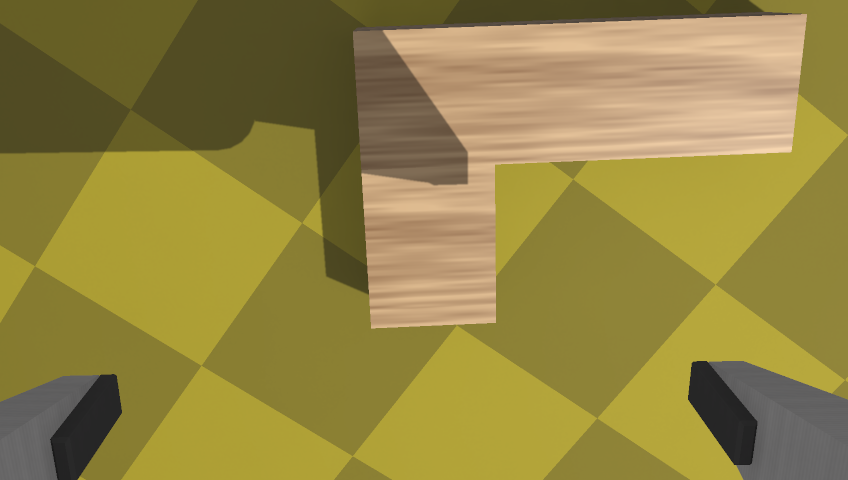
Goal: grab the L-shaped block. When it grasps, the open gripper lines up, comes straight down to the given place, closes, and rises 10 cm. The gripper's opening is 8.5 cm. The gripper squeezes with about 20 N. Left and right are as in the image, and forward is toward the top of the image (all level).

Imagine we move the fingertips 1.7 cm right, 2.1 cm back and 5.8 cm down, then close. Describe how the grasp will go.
The fingers miss it, and close on air.
